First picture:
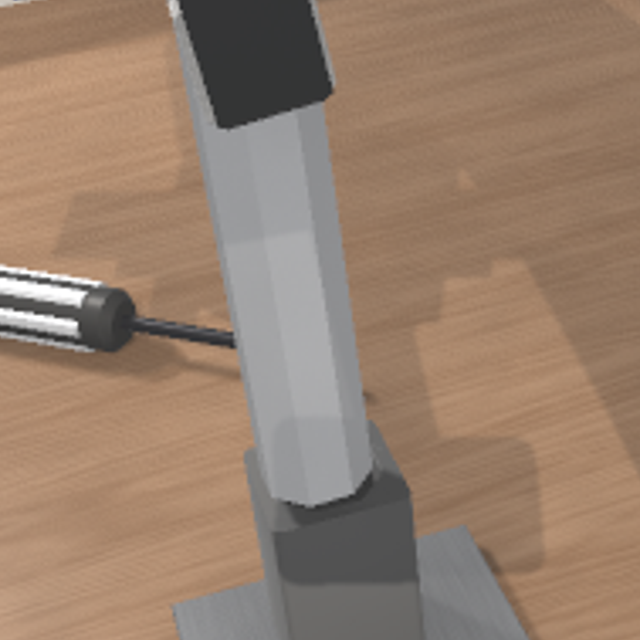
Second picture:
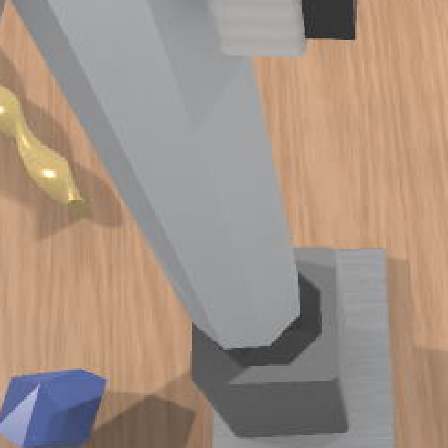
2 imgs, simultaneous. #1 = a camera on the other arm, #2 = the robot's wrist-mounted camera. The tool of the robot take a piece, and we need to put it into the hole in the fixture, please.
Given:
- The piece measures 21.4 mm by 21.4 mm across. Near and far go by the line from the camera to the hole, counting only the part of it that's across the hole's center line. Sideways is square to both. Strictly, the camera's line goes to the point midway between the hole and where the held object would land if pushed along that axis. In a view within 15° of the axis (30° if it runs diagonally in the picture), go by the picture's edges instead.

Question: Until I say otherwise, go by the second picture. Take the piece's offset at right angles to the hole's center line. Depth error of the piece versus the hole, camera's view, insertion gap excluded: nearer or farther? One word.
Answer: farther
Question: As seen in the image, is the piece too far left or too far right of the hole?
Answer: Too far left
